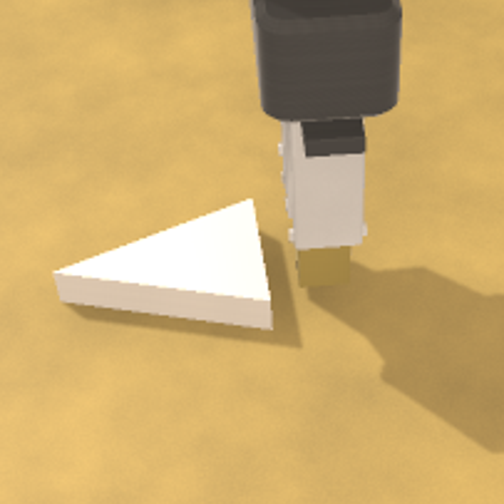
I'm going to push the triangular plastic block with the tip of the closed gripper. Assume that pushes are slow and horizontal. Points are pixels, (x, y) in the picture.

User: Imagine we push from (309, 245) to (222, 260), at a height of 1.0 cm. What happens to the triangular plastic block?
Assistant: It slides along with almost no turn.
